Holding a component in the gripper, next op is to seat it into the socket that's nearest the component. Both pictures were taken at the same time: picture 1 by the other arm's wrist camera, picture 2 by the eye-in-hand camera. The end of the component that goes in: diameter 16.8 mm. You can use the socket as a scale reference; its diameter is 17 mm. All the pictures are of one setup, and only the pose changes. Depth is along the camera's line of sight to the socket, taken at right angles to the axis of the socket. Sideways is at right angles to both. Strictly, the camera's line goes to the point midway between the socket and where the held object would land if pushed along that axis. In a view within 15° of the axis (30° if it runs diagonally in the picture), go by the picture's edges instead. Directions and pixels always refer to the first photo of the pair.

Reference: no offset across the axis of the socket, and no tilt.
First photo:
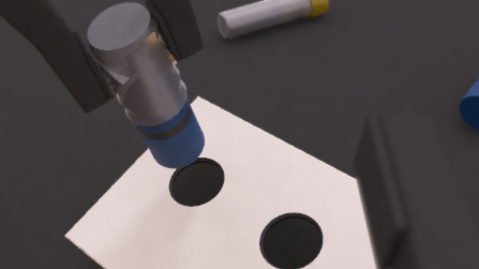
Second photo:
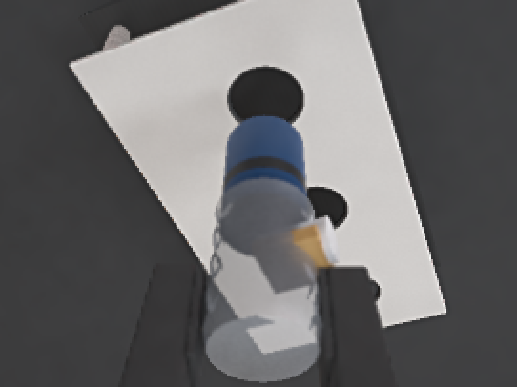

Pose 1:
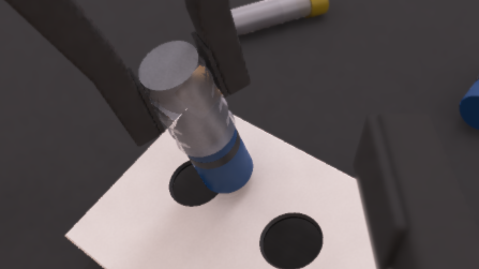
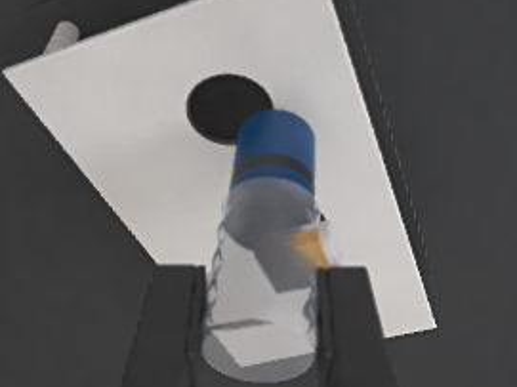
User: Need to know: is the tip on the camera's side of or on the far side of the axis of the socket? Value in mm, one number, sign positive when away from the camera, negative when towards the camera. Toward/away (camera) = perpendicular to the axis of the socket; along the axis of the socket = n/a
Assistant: -4.1

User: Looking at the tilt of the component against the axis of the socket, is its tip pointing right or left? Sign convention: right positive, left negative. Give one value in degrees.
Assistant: 3

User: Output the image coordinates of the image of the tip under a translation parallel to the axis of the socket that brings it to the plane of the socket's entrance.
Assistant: (230, 176)

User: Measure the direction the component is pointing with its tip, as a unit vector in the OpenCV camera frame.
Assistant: [0.35, 0.66, 0.67]

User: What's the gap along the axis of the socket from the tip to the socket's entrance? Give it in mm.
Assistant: 2.7 mm

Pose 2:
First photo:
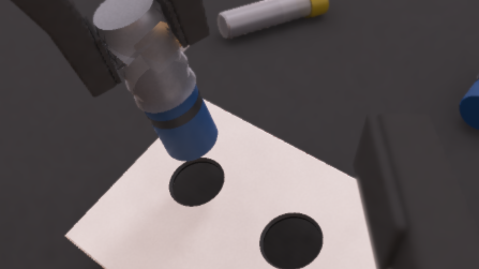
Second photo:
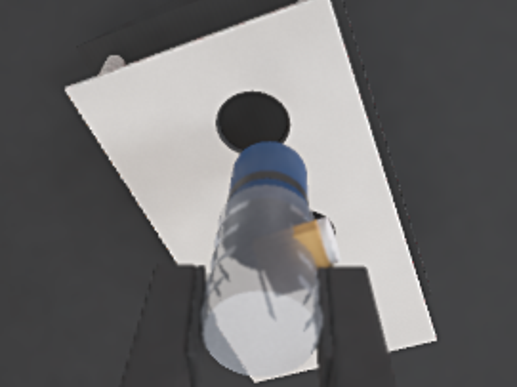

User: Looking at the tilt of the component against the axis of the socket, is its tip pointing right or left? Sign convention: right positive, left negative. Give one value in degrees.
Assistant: 2

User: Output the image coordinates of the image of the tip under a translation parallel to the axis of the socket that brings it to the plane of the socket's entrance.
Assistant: (210, 177)

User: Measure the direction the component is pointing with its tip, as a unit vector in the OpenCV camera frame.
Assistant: [0.35, 0.74, 0.57]

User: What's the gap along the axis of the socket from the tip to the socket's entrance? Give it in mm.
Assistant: 19.5 mm
